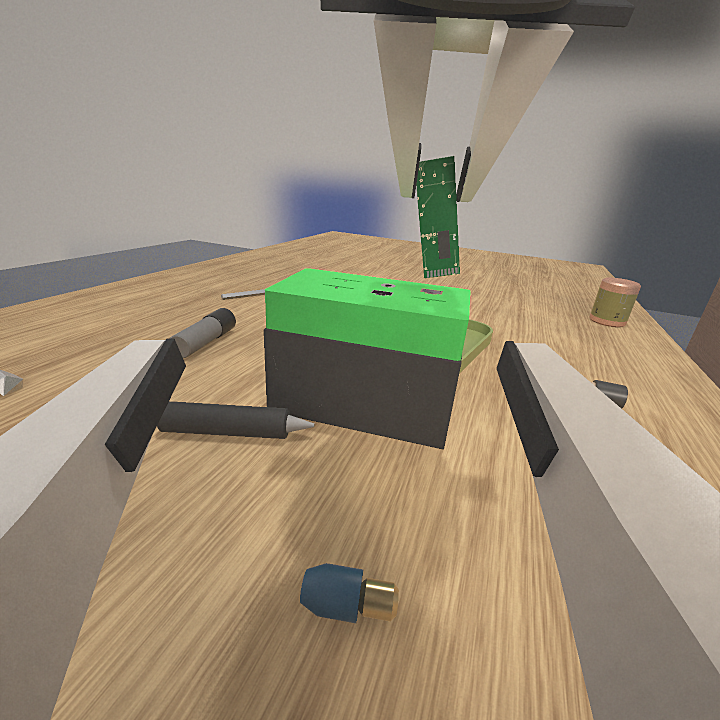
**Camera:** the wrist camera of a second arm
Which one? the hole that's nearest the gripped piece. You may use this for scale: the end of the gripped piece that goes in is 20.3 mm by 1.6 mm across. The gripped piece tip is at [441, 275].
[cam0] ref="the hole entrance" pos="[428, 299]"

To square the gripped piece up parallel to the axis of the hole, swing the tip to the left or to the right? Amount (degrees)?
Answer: 13 degrees left
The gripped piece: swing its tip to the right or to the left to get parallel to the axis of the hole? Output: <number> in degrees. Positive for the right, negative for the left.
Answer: -13
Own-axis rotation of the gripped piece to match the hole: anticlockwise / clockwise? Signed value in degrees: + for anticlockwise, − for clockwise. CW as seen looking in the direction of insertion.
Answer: -10
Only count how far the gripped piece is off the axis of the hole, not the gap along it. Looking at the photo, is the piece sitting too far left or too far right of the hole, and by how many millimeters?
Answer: Too far right, 5.7 mm
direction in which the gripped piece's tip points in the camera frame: [0.15, 0.90, 0.40]
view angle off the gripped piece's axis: 77 degrees
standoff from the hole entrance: 15.4 mm
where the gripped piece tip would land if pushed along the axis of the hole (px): [437, 301]
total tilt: 13 degrees
